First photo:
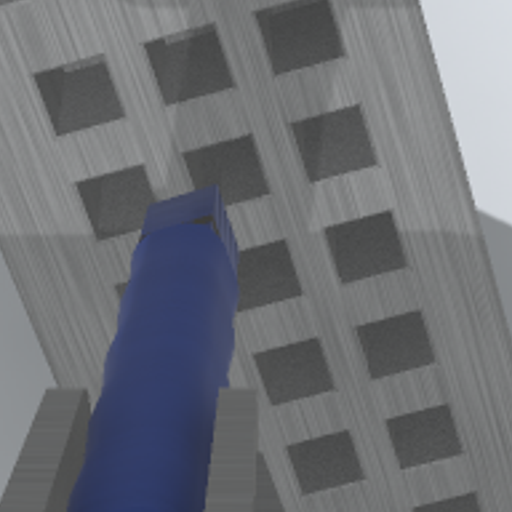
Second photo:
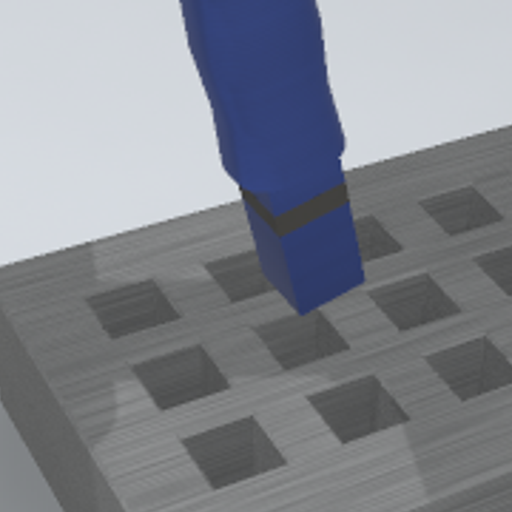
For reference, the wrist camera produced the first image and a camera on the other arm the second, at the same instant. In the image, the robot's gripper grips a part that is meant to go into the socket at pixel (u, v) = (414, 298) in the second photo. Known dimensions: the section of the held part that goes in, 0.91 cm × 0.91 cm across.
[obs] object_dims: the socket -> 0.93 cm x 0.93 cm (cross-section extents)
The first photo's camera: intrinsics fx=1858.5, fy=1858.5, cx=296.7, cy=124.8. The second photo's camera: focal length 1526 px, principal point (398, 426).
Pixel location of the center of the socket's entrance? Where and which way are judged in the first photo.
(261, 278)

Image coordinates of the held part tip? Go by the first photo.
(194, 225)

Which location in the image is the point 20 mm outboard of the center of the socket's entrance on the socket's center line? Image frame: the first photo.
(268, 361)

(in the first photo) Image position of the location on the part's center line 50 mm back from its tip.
(167, 381)

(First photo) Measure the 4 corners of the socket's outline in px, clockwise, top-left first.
(218, 259), (285, 241), (303, 296), (238, 314)

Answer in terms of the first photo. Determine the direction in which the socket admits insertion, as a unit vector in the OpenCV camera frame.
[-0.06, -0.46, 0.89]

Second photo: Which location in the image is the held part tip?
(314, 280)

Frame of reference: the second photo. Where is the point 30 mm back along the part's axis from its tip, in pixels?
(265, 74)

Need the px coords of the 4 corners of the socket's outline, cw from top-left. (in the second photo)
(365, 288), (426, 269), (463, 308), (401, 329)

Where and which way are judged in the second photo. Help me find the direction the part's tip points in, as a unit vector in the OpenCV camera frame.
[0.13, 0.64, 0.75]

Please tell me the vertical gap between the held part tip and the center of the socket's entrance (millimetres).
12.1 mm

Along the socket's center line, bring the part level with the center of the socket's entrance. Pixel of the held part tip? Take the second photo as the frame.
(312, 356)

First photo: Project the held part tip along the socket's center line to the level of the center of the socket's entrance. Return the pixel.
(193, 179)

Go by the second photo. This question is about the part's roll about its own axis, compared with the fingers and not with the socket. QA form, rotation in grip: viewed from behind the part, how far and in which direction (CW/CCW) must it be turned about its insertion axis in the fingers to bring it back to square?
18° CW

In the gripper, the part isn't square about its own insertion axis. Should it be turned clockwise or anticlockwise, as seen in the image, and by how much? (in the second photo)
clockwise, 18°

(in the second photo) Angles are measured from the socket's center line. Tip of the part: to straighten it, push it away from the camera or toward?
Toward

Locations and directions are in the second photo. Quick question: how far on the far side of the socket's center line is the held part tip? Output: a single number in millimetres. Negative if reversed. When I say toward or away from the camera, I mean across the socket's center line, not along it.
-12.8

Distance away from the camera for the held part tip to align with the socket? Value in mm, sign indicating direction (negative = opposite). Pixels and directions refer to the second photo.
12.8

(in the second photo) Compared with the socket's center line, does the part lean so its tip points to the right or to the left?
Right

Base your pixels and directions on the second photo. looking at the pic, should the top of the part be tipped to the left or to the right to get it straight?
right
